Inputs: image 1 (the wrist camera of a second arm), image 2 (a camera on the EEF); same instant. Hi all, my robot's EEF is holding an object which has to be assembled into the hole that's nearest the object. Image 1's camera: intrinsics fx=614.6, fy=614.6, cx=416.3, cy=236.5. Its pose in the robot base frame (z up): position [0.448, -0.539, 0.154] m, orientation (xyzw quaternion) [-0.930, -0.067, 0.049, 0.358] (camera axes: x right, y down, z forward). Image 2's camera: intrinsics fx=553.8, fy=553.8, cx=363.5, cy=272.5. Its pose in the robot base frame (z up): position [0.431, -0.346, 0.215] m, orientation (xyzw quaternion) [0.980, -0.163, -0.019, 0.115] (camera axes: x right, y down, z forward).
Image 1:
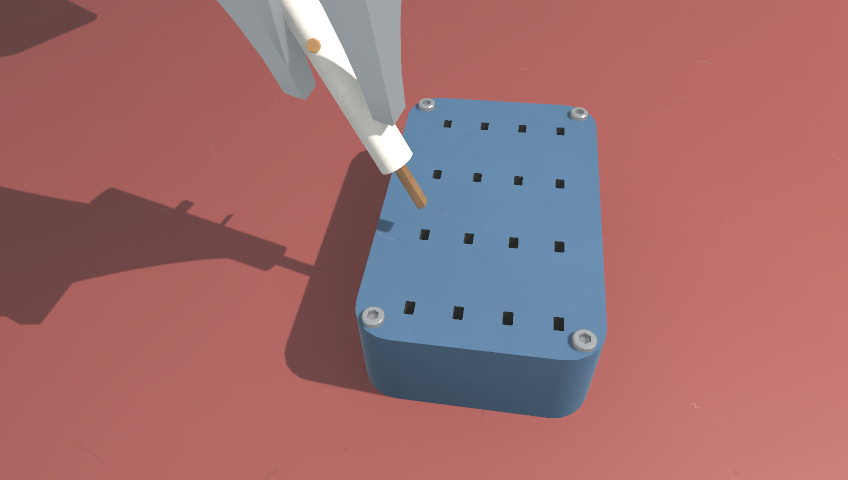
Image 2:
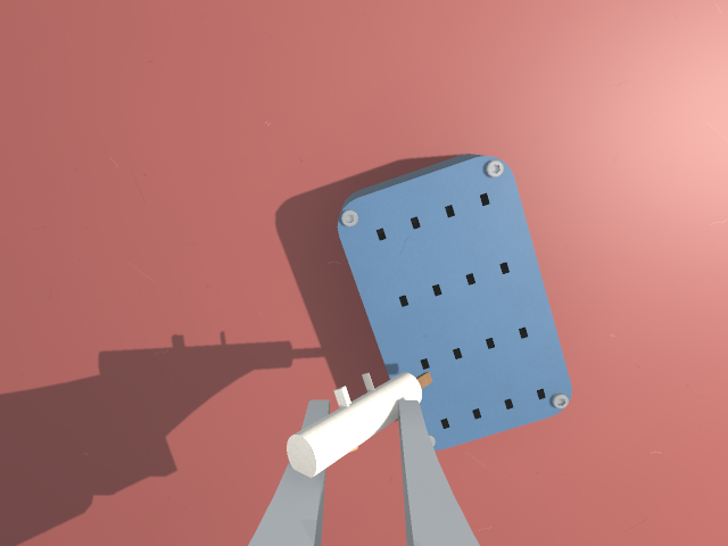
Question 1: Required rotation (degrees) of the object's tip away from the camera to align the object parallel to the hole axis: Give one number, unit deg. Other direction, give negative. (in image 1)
21

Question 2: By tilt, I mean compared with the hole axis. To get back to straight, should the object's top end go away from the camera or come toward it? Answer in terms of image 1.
Toward

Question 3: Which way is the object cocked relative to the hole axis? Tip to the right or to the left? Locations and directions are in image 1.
right

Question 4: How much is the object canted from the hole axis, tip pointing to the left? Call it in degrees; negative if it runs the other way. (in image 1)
-27

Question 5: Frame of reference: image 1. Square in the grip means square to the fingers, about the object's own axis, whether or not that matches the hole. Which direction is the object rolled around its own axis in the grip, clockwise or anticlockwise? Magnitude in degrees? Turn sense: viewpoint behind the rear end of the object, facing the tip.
23 degrees anticlockwise

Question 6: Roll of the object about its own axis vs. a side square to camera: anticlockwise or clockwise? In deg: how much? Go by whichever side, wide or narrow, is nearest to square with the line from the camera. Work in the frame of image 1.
22 degrees clockwise

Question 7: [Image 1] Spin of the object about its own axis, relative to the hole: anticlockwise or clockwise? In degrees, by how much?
5 degrees anticlockwise

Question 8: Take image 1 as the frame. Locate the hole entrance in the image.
(424, 234)

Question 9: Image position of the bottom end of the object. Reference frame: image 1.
(423, 204)

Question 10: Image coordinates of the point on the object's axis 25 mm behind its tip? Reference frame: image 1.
(372, 123)

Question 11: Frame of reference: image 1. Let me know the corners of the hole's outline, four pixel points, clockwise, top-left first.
(421, 229), (430, 229), (428, 240), (419, 239)

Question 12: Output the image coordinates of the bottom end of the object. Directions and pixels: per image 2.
(428, 377)

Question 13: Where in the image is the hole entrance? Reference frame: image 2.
(425, 364)

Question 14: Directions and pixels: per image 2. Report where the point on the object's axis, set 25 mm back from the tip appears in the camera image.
(390, 401)

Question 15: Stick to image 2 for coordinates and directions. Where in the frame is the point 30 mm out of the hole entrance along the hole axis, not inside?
(435, 402)

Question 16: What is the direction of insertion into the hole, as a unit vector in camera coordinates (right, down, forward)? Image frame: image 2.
[0.00, -0.23, 0.97]

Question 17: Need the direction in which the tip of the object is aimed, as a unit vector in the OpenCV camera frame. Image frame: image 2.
[0.56, -0.13, 0.82]

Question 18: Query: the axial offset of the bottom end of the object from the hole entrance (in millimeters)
12

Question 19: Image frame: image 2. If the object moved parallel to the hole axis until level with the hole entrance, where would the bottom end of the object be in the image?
(424, 363)

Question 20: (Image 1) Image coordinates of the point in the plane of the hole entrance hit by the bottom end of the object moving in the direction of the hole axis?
(424, 234)
